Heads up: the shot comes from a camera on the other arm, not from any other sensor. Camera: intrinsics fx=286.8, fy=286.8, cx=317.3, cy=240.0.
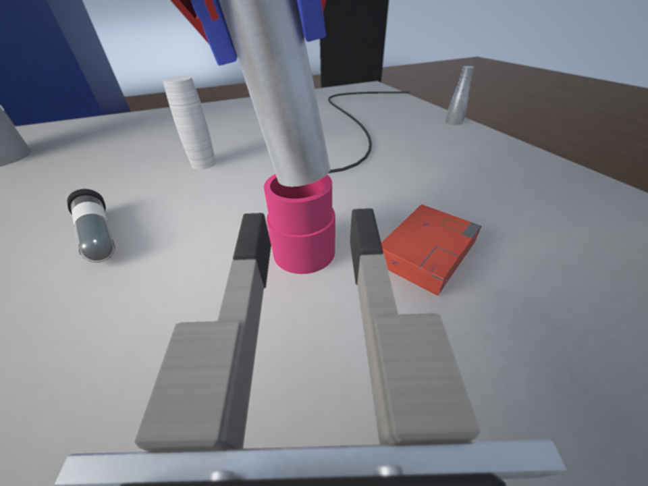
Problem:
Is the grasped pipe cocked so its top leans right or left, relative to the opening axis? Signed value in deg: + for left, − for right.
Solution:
10
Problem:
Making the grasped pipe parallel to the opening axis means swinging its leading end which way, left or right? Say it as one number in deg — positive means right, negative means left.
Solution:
-10
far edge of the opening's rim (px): (297, 170)
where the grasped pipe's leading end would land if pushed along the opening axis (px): (305, 190)
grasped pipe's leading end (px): (303, 173)
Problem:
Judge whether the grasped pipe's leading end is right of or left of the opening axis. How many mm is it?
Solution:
right, 4.3 mm
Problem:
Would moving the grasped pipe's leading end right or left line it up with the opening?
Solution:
left
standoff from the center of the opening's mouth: 12.5 mm
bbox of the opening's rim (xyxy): [269, 170, 325, 198]
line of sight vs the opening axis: 61°
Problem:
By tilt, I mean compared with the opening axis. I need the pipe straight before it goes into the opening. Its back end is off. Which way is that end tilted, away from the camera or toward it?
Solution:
Away from the camera.
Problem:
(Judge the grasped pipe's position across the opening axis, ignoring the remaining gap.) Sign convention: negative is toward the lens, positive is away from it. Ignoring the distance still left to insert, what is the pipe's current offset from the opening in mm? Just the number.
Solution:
-10.0
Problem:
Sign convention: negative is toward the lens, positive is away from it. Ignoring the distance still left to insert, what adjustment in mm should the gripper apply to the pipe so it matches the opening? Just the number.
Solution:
10.0
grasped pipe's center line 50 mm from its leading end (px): (280, 85)
